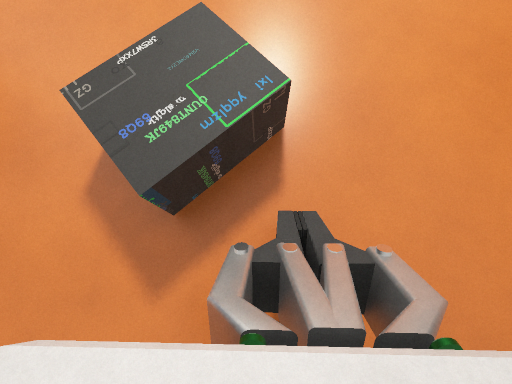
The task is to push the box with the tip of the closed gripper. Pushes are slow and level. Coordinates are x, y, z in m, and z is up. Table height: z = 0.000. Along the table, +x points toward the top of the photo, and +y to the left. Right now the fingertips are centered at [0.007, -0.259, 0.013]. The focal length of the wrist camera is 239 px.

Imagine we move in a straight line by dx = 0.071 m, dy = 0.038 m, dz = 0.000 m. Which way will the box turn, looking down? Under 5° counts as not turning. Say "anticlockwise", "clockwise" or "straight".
anticlockwise
